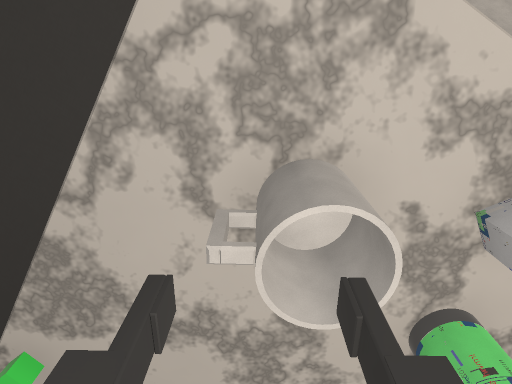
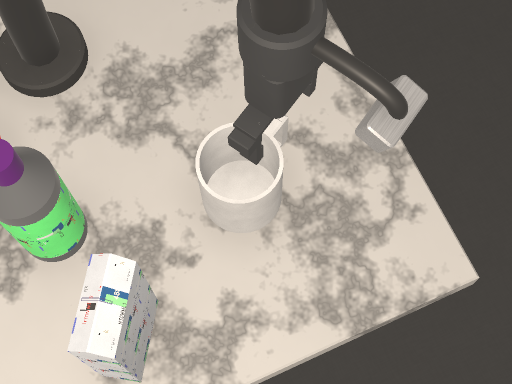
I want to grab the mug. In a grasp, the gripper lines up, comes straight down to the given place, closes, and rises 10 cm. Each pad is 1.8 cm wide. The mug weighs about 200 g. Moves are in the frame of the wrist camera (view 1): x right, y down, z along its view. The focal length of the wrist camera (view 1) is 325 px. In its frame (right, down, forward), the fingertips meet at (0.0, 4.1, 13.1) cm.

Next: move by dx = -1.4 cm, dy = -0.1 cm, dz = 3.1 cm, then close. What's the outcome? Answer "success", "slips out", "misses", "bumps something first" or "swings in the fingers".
misses

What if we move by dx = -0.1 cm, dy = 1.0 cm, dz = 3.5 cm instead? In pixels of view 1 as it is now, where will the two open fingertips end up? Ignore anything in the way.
(189, 290) and (318, 292)

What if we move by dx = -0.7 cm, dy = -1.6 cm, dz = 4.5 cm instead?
(182, 238) and (304, 240)

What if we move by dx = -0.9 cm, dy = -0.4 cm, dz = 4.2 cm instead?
(178, 260) and (301, 262)

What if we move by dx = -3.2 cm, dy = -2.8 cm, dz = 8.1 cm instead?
(156, 211) and (257, 213)
